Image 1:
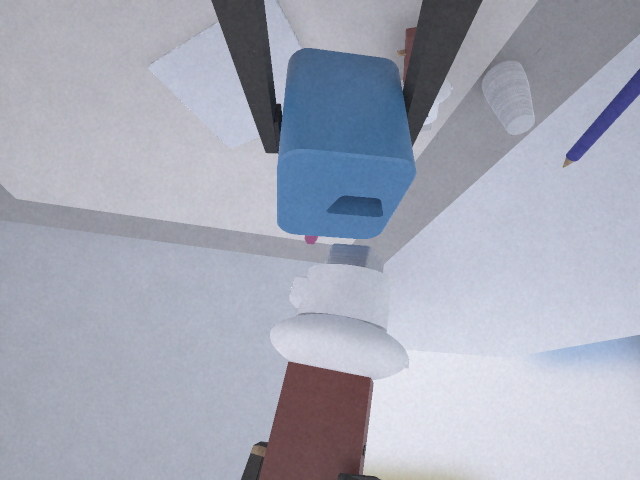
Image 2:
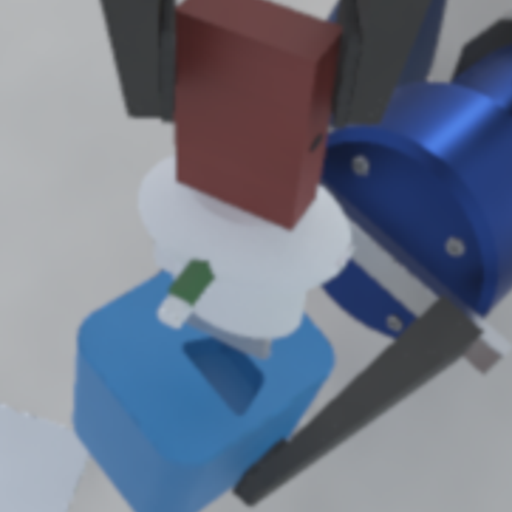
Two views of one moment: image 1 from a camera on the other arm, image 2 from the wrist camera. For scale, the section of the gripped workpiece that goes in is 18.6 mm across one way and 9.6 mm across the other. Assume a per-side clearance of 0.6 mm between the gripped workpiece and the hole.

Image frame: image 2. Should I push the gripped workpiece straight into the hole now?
Not yet. Tilt the gripped workpiece's rear end 9.9° right and 5.7° to the near side, pivoting on its tip. Roll it 20.3° clockwise, as seen from its rear end. Move the gripped workpiece 1.9 mm right. Then slide it straight in.
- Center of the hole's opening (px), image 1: (357, 206)
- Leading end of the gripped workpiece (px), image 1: (353, 252)
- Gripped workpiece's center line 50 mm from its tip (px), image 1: (318, 439)
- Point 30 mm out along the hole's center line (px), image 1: (362, 292)
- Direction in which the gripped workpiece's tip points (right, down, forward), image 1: [0.21, -0.85, 0.48]
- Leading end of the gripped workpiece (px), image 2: (234, 324)
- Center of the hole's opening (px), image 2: (228, 368)
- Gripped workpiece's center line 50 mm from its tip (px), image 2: (251, 114)
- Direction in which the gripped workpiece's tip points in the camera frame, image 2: [-0.02, 0.58, 0.81]
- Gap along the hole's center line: 16.8 mm
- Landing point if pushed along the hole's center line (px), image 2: (220, 363)
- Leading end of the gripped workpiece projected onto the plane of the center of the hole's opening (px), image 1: (351, 207)
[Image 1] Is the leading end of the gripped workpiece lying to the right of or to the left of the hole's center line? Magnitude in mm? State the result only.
Left, 2.0 mm
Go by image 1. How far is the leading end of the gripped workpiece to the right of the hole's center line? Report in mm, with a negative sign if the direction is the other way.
-2.0
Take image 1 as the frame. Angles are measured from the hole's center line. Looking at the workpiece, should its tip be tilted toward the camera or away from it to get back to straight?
toward
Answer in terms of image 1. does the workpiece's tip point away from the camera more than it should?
yes
